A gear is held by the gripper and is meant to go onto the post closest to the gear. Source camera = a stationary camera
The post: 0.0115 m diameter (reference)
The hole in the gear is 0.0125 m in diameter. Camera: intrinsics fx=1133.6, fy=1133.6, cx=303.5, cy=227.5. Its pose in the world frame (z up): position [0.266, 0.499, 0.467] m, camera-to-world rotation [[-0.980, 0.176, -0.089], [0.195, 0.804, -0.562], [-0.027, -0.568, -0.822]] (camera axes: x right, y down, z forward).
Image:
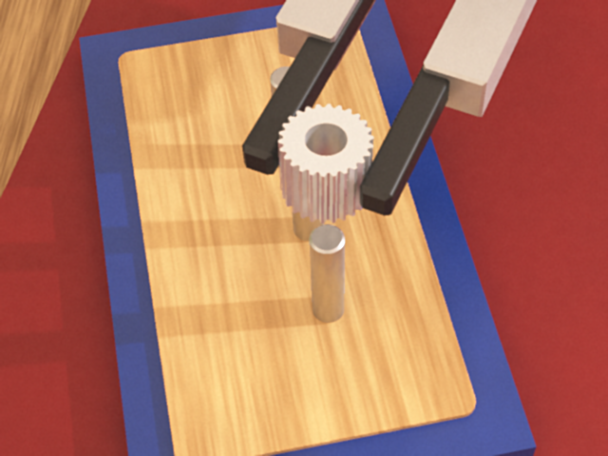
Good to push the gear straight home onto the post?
Yes. It's lined up and straight, so slide it straight on.

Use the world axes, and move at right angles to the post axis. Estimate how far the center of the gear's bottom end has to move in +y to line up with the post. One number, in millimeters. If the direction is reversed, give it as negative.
-0.2

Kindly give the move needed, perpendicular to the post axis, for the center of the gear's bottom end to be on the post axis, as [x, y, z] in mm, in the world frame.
[-0.2, -0.2, 0.0]

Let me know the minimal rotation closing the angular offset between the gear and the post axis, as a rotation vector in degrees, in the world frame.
[-1, 1, 0]
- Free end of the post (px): (327, 237)
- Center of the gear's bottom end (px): (325, 187)
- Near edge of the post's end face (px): (327, 250)
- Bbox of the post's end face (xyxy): [311, 225, 342, 250]
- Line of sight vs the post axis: 34°
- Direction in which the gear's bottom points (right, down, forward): [0.01, 0.59, 0.81]
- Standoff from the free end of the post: 27.5 mm
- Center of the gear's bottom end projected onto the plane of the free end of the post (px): (326, 238)
